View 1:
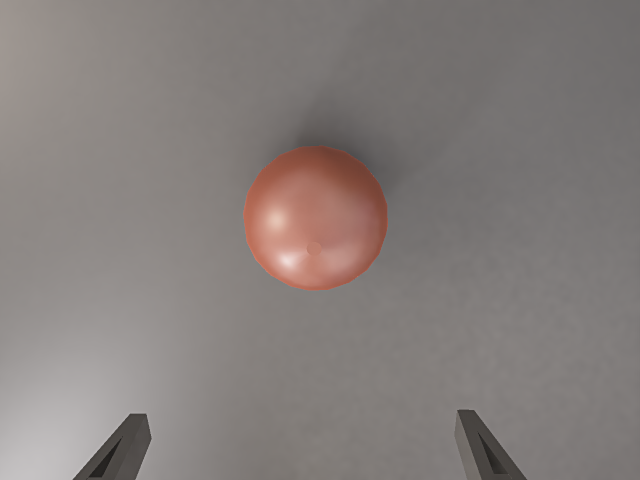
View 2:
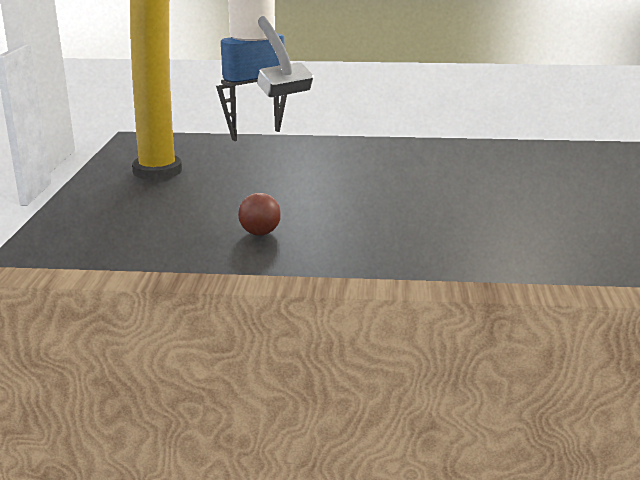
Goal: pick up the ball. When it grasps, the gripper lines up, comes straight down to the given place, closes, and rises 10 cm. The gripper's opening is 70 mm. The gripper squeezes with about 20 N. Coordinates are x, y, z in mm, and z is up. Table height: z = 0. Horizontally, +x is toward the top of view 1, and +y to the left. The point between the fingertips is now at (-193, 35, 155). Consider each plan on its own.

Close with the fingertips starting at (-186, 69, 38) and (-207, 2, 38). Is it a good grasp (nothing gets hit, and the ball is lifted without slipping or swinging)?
Yes

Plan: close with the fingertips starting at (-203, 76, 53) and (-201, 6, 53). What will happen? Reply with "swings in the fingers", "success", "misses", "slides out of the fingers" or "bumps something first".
slides out of the fingers

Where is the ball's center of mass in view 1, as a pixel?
(315, 218)

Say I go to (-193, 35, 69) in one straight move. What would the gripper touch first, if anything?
Nothing

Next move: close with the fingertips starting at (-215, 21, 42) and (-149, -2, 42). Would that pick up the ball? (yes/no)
no

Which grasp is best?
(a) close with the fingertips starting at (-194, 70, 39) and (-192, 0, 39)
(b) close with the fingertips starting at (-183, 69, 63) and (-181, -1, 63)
(a)

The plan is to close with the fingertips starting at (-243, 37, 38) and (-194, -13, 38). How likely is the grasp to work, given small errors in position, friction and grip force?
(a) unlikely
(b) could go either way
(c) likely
a

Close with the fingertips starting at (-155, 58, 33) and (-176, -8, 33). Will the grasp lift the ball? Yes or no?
No

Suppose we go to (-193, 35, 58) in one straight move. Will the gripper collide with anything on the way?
No

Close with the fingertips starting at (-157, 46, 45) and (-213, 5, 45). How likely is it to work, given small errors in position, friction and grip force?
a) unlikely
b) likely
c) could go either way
c
